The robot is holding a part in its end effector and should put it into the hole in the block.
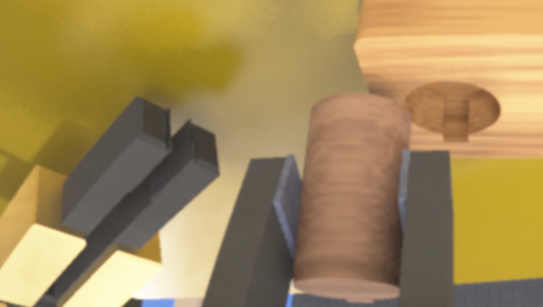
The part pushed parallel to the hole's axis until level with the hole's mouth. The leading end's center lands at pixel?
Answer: (364, 90)

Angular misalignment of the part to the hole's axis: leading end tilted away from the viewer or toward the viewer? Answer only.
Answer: Toward

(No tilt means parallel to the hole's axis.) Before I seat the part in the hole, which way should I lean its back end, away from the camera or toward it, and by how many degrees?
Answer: Toward the camera, by 5.5 degrees.

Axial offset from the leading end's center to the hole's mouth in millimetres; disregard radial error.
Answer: 8 mm

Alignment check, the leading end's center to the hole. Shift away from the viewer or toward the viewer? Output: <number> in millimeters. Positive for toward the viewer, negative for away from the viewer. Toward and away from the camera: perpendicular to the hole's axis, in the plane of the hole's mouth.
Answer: -5

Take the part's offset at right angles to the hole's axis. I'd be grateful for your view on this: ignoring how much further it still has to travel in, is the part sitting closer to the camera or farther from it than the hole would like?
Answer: closer

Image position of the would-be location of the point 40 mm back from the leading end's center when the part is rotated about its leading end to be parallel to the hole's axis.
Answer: (340, 276)

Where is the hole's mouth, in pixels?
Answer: (451, 109)

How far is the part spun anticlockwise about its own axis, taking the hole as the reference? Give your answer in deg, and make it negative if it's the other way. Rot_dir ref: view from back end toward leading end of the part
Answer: -2.0

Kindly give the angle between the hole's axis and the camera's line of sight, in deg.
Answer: 56.7 deg

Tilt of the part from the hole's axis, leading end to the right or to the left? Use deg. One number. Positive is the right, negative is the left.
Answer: -2.2

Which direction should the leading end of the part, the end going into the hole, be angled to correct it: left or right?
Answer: right

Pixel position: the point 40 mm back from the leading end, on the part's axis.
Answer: (348, 280)

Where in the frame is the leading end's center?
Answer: (360, 117)
